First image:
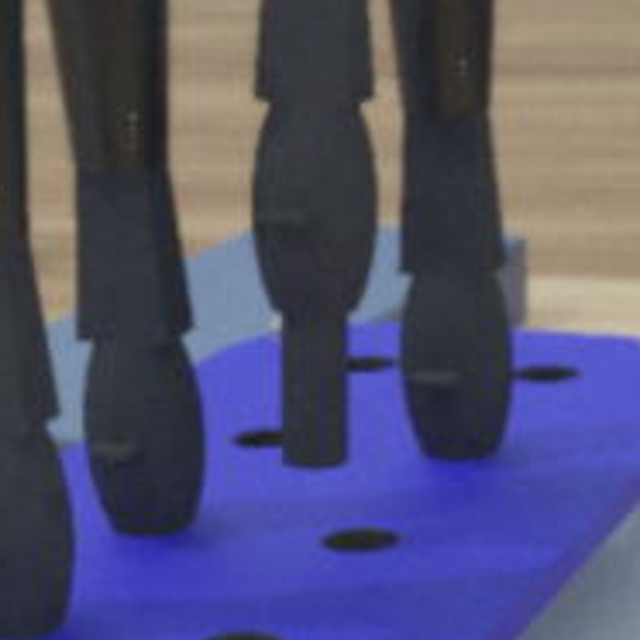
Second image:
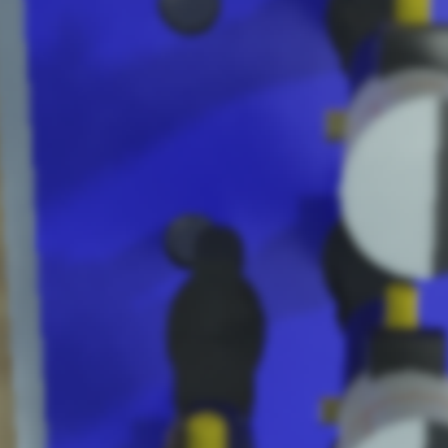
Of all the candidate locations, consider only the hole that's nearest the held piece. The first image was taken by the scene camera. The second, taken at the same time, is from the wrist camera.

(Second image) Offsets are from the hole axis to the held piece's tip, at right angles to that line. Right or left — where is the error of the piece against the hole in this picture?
Right

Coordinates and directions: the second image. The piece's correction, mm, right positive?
-2.3 mm

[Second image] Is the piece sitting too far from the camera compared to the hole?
No

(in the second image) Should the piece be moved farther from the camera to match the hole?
Yes

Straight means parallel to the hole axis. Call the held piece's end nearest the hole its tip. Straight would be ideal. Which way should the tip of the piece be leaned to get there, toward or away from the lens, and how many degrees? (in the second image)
Away from the lens, 6°

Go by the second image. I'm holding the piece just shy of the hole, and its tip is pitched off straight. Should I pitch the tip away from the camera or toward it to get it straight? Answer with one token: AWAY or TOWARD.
AWAY
